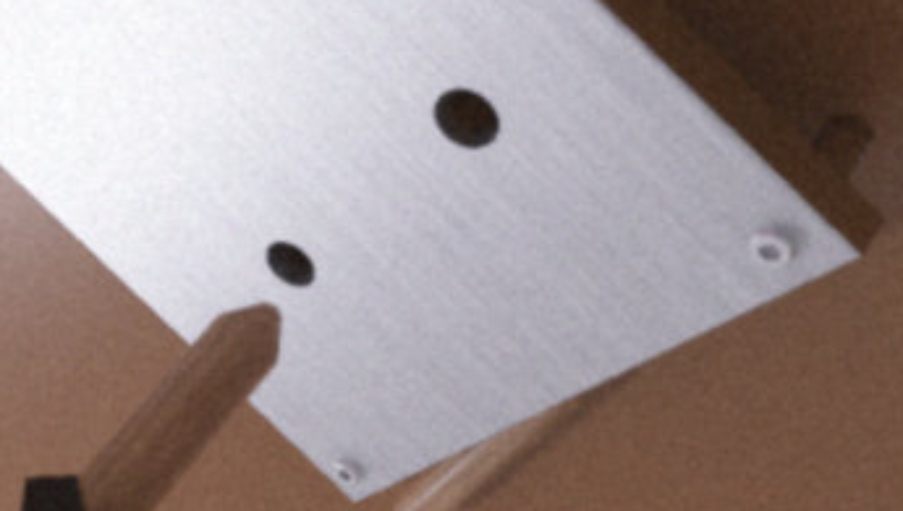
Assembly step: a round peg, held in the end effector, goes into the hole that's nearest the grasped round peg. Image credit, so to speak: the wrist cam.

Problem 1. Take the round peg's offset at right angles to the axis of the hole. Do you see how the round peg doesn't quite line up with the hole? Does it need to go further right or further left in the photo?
It needs to go further right.
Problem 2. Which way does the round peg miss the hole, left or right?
left
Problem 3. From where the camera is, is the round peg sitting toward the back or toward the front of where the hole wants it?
front
